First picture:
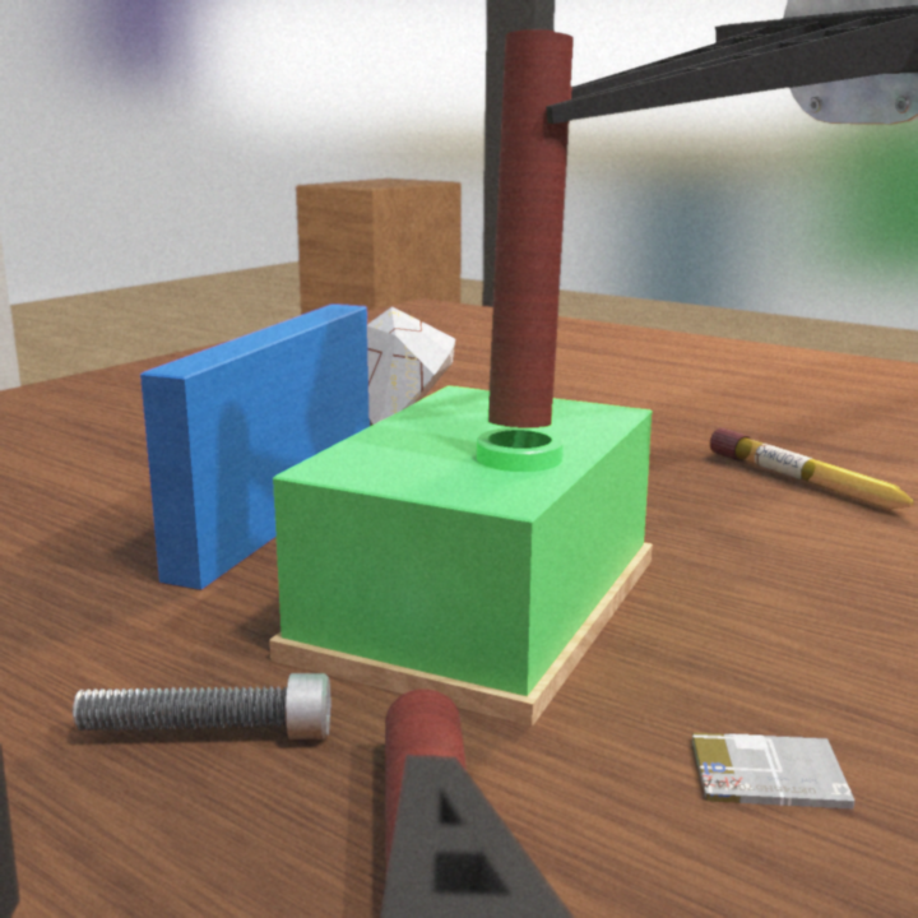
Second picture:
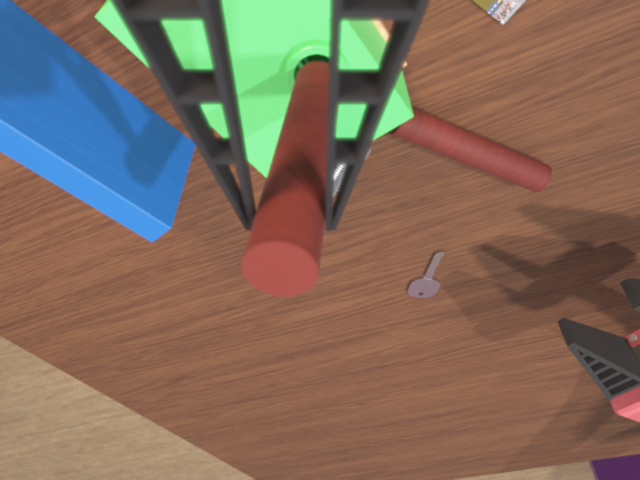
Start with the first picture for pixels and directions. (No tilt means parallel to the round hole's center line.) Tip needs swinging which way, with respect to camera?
Away from the camera.

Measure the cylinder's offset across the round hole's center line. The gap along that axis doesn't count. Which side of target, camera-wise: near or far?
Near.

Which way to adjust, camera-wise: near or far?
Far.

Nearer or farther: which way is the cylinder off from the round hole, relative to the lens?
Nearer

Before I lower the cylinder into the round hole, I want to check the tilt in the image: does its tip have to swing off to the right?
Yes

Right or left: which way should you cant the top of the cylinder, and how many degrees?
Left, 2 degrees
